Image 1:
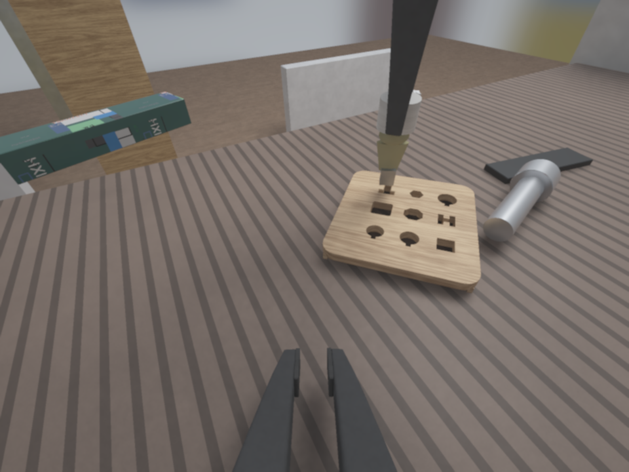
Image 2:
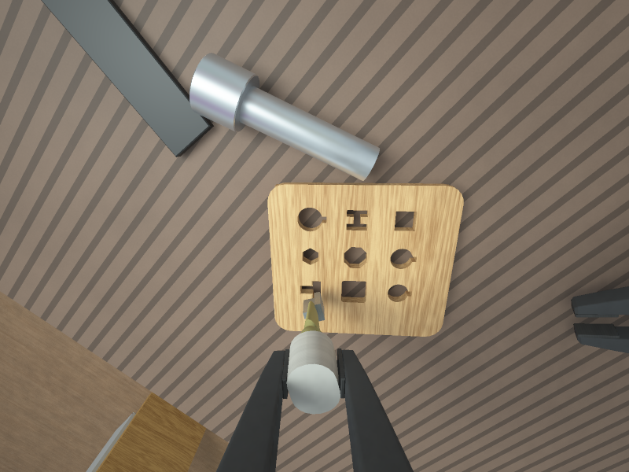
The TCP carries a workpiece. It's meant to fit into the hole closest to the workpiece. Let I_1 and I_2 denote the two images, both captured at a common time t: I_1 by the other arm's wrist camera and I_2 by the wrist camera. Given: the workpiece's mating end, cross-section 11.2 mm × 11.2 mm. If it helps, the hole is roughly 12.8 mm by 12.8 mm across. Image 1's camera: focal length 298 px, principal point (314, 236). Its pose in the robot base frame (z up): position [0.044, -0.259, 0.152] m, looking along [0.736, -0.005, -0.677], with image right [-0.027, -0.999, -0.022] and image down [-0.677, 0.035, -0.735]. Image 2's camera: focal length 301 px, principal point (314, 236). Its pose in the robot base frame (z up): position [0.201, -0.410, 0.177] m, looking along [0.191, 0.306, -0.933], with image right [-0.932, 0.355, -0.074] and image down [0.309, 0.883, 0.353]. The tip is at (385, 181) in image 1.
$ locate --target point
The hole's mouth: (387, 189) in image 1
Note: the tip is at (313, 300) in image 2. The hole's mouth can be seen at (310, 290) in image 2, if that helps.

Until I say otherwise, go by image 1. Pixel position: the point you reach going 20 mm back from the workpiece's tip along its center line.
(389, 159)

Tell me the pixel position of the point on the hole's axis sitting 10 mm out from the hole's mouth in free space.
(388, 178)

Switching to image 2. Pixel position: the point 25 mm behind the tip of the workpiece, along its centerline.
(313, 326)

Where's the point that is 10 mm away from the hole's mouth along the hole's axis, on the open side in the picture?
(309, 299)

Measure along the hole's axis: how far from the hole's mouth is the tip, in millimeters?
8.7 mm

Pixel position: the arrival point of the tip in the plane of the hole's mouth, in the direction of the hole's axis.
(314, 293)

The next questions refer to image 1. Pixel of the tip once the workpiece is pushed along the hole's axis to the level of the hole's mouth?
(384, 190)

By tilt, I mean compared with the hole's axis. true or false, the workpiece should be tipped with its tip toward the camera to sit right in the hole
true

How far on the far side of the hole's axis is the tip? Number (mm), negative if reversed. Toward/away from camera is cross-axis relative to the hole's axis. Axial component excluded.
-2.0

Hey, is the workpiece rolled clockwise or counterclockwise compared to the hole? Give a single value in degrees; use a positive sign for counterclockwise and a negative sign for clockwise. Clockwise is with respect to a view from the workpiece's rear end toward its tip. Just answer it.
13.1

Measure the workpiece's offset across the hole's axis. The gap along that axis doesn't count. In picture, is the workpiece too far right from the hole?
No

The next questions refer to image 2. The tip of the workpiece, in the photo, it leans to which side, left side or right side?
left

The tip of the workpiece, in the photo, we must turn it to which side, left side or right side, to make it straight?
right
